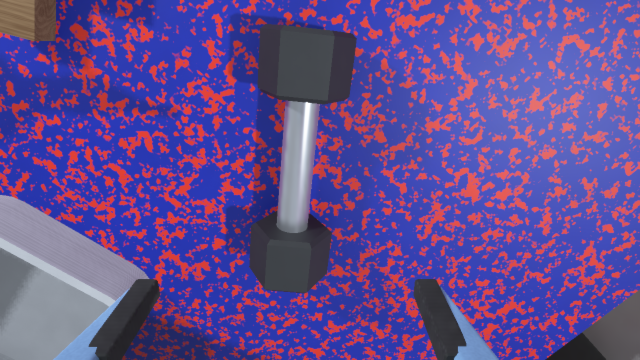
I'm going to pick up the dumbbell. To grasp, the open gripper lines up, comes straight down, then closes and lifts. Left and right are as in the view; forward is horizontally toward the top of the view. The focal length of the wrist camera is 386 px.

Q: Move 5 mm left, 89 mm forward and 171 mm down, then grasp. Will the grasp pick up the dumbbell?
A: No
